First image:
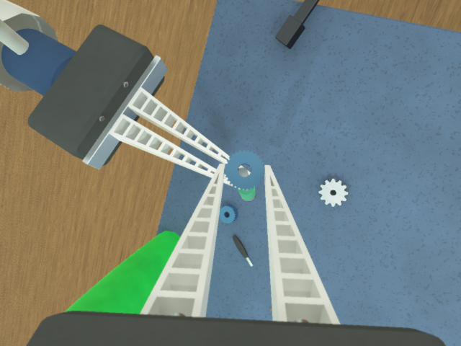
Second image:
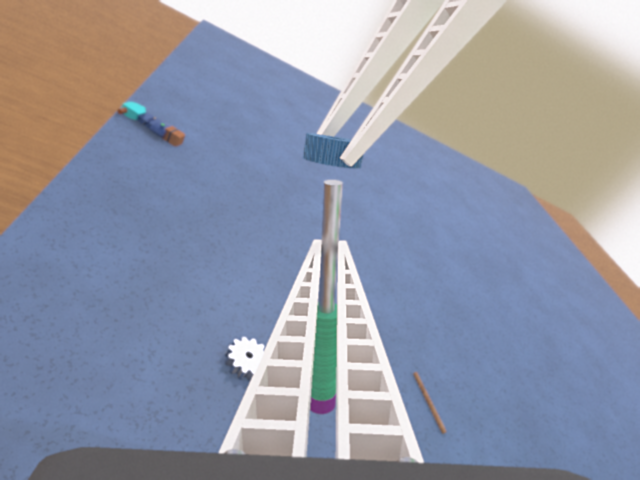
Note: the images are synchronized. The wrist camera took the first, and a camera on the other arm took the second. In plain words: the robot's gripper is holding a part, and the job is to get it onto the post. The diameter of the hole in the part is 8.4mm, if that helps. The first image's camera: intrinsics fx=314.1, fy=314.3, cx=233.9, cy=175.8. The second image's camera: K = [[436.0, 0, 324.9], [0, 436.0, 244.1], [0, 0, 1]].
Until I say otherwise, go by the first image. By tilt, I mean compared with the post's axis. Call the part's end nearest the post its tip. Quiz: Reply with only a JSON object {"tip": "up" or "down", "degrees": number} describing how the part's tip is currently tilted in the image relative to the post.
{"tip": "up", "degrees": 9.2}

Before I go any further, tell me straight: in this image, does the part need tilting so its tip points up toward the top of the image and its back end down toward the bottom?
No

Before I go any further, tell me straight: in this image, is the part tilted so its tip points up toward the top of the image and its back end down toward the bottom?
Yes

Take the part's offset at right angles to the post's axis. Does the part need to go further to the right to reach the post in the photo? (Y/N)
N

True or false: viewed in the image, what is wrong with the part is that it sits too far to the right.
True

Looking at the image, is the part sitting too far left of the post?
No

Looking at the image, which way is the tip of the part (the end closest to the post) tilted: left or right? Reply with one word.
left
